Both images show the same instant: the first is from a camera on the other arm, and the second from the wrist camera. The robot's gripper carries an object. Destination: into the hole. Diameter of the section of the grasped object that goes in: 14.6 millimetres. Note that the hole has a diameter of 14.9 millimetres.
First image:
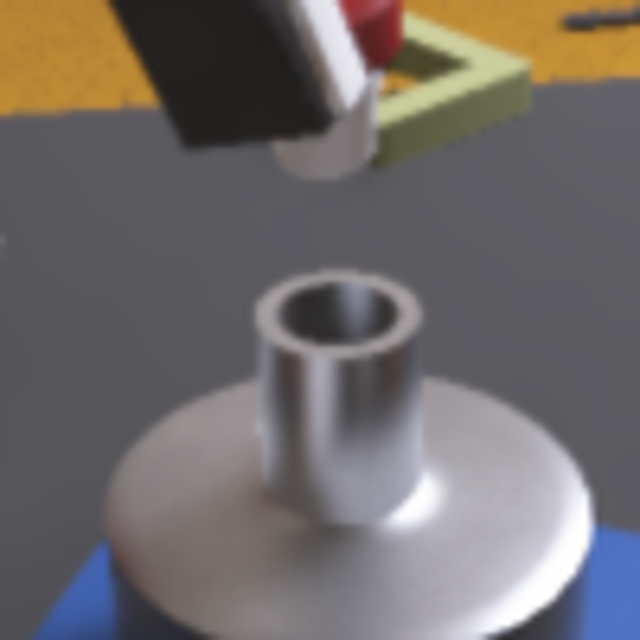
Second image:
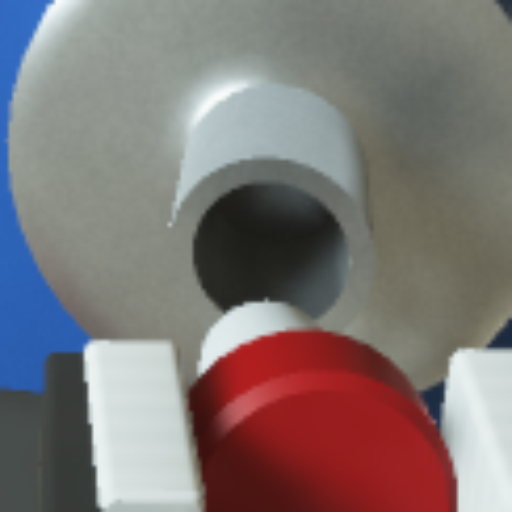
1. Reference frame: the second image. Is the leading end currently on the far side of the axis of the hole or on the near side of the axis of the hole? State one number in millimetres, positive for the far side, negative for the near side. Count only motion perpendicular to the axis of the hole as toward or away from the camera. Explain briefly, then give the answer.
The second image: leading end at [265, 363], hole at [270, 256]
The first image: leading end at [325, 150], hole at [337, 313]
Let g be the gap along the axis, d the offset away from the second image's camera, and s the offset to the right in the second image
s ≈ 0.0 mm
In the second image it looks 8.8 mm out along the axis: 0.38 g + 0.93 d = 8.8
In the first image it looks 18.6 mm out along the axis: 0.86 g + 0.19 d - 0.48 s = 18.6
Solving: g = 21.5 mm, d = 0.7 mm
So: 0.7
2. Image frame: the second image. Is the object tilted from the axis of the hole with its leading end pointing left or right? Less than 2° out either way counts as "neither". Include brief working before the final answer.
Leading end at [265, 363]
20 mm back along its center line: [312, 486]
If it were straight, that would be at [258, 482]
The difference has a component of 54.2 px right
At about 13.69 px/mm, that's 54.2 / 13.69 = 4.0 mm
Its tail end leans asin(4.0 / 20) = 12° that way, so its leading end points left
So: left
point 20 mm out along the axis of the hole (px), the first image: [332, 163]
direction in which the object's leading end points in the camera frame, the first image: [0.16, 0.82, 0.55]
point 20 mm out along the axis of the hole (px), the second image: [265, 347]
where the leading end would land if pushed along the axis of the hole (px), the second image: [270, 263]
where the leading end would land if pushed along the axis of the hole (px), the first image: [331, 312]
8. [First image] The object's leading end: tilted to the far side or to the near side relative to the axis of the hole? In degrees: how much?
far side, 11°
